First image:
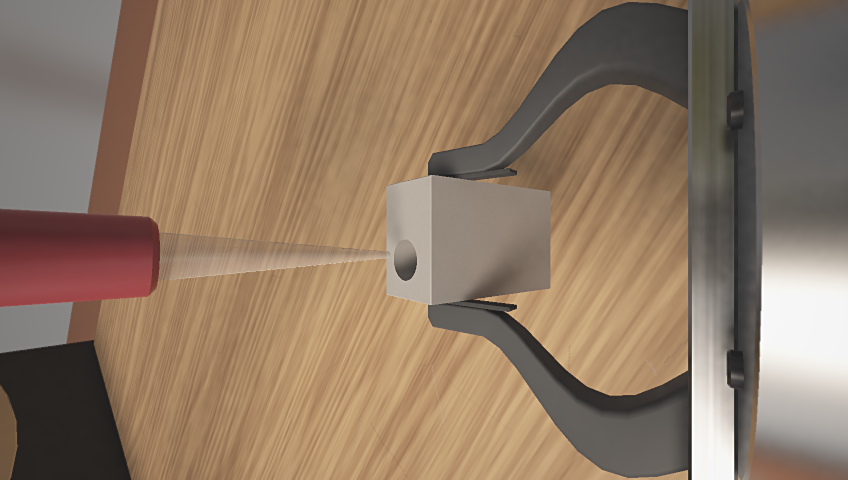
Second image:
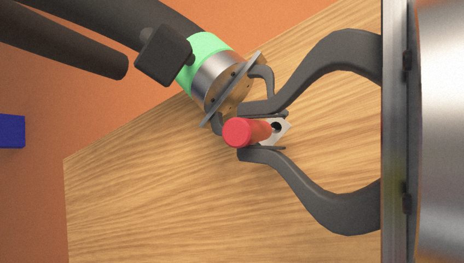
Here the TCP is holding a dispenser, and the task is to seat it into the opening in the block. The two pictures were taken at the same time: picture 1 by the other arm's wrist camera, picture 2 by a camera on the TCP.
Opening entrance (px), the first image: (404, 260)
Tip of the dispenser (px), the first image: (388, 254)
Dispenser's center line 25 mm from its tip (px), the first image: (295, 255)
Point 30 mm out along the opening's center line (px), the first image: (291, 264)
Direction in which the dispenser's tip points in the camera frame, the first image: [0.73, 0.02, 0.68]
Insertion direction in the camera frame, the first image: [0.80, 0.00, 0.60]
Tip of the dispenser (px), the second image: (274, 129)
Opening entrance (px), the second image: (275, 127)
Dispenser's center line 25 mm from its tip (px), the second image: (269, 129)
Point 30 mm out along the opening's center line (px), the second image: (273, 129)
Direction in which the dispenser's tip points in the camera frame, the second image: [0.36, -0.02, 0.93]
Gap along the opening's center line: 5.1 mm
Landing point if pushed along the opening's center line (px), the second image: (274, 129)
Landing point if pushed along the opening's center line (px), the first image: (404, 254)
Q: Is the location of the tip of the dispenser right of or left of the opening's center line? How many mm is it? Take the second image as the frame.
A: 0.8 mm left
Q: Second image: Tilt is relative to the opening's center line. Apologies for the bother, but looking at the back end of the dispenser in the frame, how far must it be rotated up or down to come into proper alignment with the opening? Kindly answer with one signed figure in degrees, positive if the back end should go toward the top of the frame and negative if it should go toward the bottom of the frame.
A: -3°
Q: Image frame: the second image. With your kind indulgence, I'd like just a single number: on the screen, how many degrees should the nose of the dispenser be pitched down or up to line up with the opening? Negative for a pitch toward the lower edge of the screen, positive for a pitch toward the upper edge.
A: +3°
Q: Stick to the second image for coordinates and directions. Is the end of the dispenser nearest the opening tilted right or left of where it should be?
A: right
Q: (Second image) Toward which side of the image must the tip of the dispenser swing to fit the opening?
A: Left
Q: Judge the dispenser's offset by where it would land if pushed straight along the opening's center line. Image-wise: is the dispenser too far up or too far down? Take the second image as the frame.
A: Too far down
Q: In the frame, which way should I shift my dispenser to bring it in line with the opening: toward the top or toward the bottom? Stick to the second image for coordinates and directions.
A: top
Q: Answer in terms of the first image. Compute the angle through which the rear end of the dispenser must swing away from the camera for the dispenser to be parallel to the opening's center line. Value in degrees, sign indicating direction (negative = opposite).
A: +6
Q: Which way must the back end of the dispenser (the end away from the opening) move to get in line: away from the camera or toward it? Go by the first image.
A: Away from the camera
